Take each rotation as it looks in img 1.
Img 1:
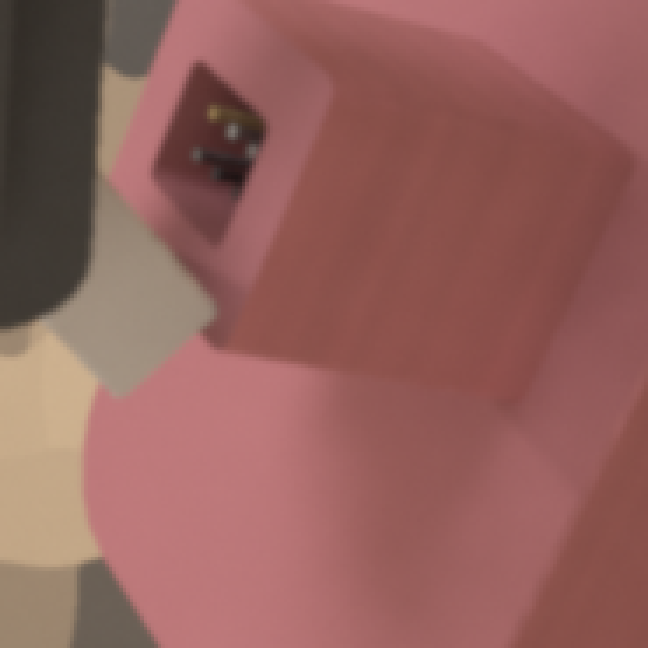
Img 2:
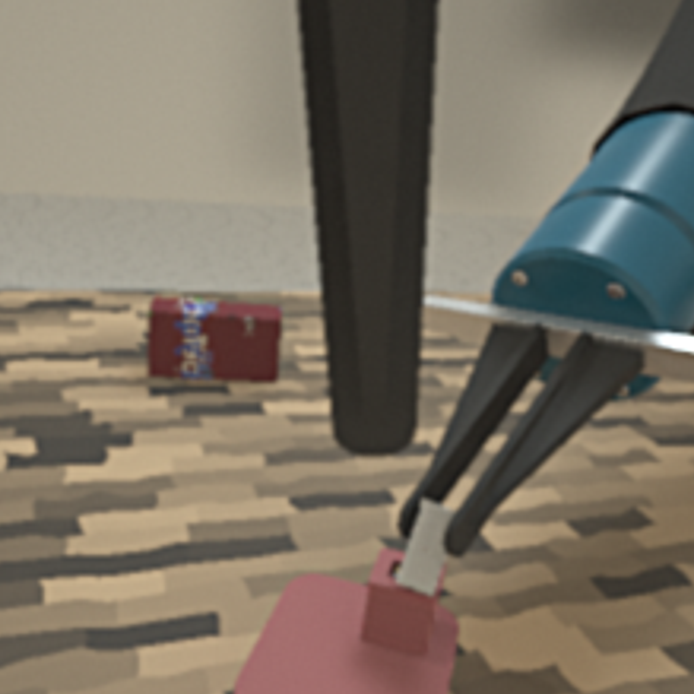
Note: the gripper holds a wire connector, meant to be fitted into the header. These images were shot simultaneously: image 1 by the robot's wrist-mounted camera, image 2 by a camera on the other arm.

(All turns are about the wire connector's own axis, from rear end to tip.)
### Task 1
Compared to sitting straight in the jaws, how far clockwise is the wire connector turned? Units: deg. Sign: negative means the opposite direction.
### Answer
-27
